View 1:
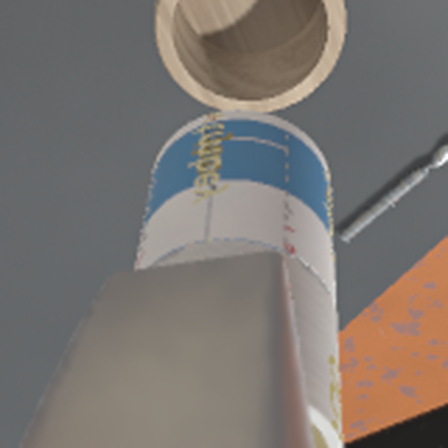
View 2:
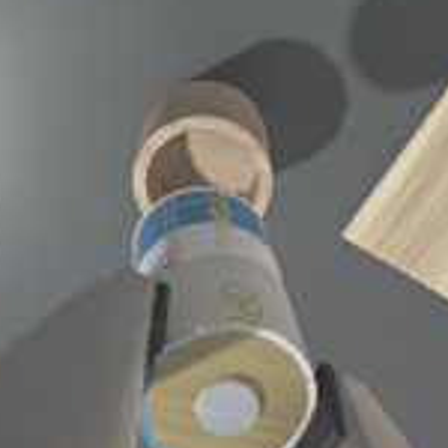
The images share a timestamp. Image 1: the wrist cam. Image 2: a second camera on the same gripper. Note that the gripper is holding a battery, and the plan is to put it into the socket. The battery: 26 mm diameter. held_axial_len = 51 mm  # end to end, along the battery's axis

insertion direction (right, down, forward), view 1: [0.00, -0.81, 0.59]
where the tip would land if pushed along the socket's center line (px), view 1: (240, 39)
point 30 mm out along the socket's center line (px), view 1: (252, 143)
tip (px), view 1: (241, 190)
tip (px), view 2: (200, 247)
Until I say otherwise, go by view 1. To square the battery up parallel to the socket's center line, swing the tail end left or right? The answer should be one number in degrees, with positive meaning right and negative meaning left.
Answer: 3
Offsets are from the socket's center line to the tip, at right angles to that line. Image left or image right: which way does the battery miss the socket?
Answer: Image left
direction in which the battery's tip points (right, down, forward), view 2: [-0.10, -0.36, 0.93]
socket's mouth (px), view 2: (202, 183)
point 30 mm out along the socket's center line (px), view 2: (200, 236)
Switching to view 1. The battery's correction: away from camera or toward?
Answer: Toward the camera.
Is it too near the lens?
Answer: No
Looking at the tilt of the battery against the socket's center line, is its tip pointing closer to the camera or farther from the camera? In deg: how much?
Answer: farther, 5 degrees
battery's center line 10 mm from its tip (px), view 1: (238, 232)
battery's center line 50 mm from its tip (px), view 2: (227, 403)
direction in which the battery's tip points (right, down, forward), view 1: [0.05, -0.75, 0.66]
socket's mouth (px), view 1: (249, 32)
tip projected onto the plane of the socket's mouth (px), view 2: (203, 175)
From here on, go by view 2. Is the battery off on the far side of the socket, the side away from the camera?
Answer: No
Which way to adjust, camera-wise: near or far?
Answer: Far.
